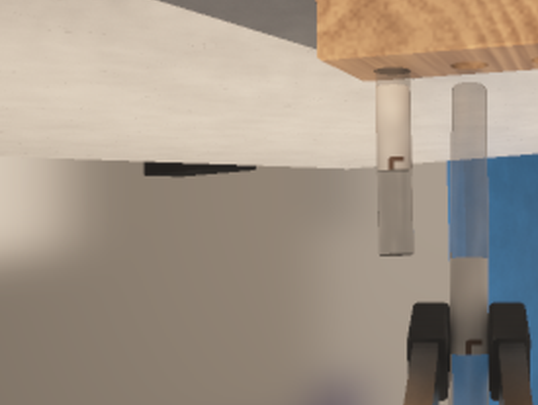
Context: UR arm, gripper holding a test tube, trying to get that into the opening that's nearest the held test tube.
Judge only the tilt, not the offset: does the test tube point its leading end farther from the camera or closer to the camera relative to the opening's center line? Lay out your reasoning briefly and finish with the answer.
If it were straight, the test tube would be seen about 80° from end-on
It's seen about 69° from end-on
Its rear end leans 80 - 69 = 11° closer to the camera, so its leading end points farther from the camera
So: farther

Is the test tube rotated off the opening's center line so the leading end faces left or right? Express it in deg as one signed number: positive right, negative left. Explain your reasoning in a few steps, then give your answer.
Leading end at (469, 87)
50 mm back along its center line: (469, 269)
If it were straight, that would be at (474, 268)
The difference has a component of 5.2 px left
At about 3.75 px/mm, that's 5.2 / 3.75 = 1.4 mm
Its rear end leans asin(1.4 / 50) = 2° that way, so its leading end points right
So: 2

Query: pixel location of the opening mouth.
(469, 65)

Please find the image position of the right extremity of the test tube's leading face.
(485, 87)

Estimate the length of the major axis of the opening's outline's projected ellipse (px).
37 px

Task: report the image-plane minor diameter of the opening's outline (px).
8 px

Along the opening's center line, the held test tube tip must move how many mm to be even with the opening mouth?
6.2 mm

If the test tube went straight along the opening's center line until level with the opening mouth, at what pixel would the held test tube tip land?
(468, 65)
